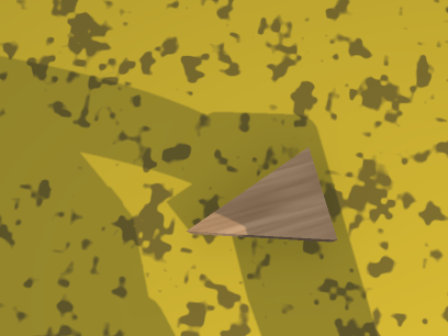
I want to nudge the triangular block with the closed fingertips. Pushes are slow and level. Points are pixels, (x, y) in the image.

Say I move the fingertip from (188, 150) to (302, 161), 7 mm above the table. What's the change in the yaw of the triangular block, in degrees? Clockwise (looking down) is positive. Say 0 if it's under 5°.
21
